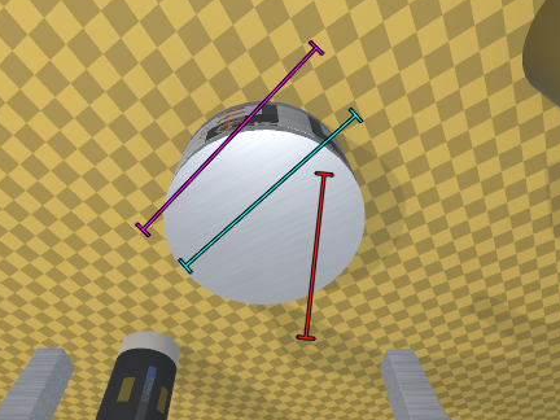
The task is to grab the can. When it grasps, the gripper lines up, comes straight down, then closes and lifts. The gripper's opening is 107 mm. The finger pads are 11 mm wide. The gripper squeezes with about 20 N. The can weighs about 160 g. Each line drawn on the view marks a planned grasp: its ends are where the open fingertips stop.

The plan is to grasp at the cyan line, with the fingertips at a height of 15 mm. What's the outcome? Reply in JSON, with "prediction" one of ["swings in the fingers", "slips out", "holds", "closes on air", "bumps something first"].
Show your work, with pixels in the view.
Open fingertips: (185, 266) and (355, 115)
Way in: clear.
The fingers overlap it by 20 mm from their tips.
Width at the pads: 84 mm
Once gripped, the pads press on it head-on.
Weight: about 160 g
Center of mass: (263, 212), 5 mm horizontally from the middle of where it's gripped
The pads can hold that.
Answer: {"prediction": "holds"}
